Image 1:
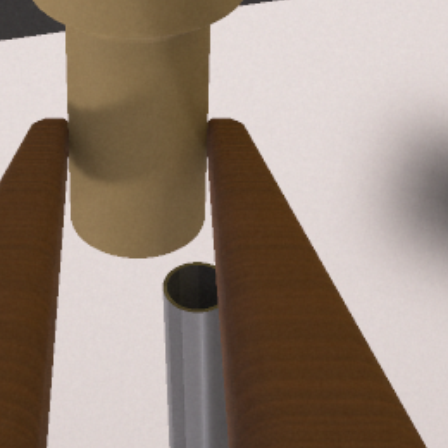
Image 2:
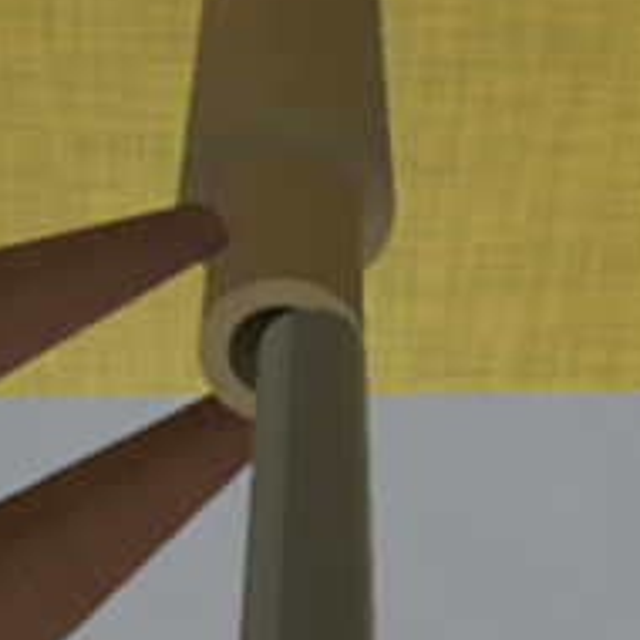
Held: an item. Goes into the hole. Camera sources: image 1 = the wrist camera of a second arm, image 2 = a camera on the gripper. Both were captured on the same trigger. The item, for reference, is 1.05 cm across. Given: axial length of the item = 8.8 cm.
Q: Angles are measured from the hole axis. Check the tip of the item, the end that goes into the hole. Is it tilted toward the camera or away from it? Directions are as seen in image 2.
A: Away from it
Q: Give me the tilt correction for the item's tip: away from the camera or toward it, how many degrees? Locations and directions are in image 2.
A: Toward the camera, 2°
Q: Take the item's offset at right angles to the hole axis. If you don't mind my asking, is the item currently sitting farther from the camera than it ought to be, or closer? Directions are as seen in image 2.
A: closer
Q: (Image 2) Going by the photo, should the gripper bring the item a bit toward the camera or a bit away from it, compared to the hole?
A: A bit away from the camera, 11.9 mm.
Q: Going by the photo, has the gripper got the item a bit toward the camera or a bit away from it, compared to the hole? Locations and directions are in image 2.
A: A bit toward the camera, 11.9 mm.
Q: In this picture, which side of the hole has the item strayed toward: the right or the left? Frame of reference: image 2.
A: It has strayed toward the right.
